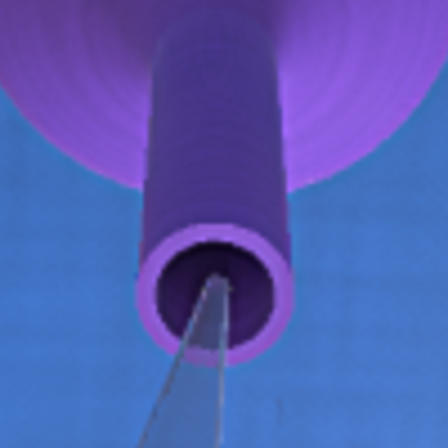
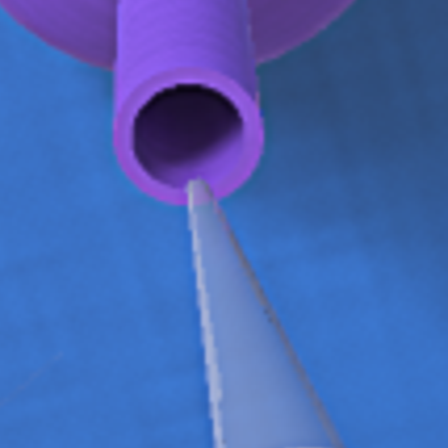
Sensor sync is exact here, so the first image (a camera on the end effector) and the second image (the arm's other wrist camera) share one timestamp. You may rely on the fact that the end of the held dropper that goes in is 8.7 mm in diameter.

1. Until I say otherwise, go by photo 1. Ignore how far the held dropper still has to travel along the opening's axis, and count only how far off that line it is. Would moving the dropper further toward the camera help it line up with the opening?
No

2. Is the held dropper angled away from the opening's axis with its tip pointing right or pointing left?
right

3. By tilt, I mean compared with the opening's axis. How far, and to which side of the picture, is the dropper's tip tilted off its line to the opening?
5° to the right
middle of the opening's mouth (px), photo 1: (215, 295)
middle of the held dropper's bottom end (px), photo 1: (217, 286)
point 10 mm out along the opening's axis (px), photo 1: (215, 353)
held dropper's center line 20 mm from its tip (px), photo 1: (189, 408)
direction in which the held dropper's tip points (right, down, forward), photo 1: [0.15, -0.51, 0.84]
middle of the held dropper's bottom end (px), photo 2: (198, 189)
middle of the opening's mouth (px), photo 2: (188, 137)
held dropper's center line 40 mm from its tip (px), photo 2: (270, 425)
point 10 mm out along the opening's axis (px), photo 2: (190, 186)
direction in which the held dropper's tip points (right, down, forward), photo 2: [-0.17, -0.49, 0.86]
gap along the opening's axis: 4.4 mm
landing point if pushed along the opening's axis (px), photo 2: (196, 167)
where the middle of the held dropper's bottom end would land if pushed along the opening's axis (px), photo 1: (217, 262)

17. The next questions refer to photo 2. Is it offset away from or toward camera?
Away
